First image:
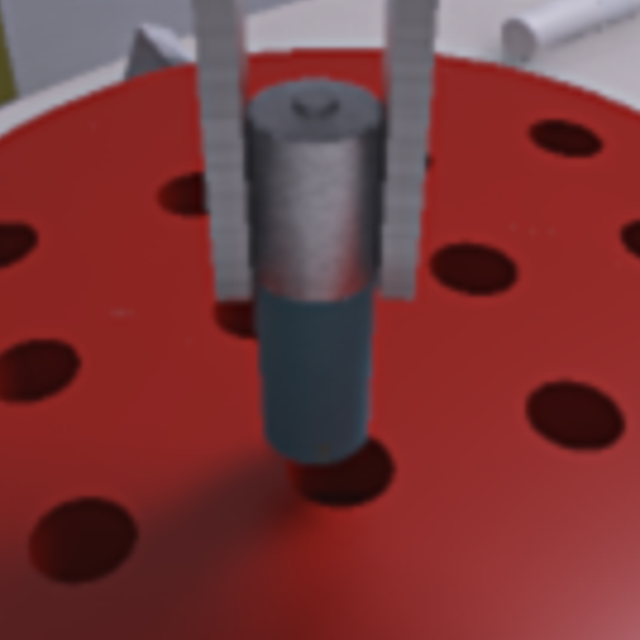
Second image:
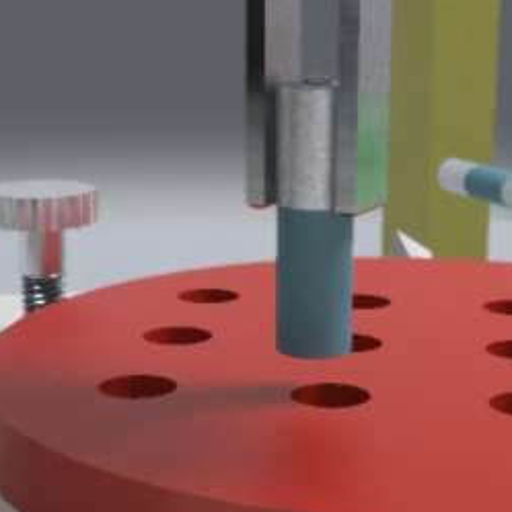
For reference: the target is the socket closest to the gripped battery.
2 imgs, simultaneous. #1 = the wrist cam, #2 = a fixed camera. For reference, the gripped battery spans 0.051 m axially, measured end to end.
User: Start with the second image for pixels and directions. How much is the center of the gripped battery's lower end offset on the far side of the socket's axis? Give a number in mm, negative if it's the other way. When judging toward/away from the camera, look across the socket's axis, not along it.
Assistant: 1.2
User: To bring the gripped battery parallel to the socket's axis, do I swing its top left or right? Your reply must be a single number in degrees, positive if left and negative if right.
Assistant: 0
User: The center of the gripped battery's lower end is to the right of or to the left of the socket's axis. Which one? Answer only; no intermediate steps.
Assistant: Left
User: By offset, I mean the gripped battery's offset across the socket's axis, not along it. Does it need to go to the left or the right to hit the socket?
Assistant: right
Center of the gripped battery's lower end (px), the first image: (315, 427)
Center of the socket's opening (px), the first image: (340, 467)
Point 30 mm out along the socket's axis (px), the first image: (345, 306)
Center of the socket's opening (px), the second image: (330, 395)
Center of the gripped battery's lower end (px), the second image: (313, 350)
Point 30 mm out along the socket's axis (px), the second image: (333, 241)
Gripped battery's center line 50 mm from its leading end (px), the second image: (316, 83)
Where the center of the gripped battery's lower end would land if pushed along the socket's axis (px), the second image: (312, 393)
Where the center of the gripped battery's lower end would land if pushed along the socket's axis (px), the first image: (315, 468)
